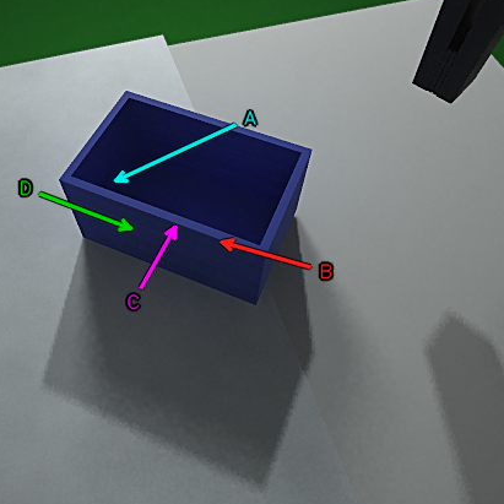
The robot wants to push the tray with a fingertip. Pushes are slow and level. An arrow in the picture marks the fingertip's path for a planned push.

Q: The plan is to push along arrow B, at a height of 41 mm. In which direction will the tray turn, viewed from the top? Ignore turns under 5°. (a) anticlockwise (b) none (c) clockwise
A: c
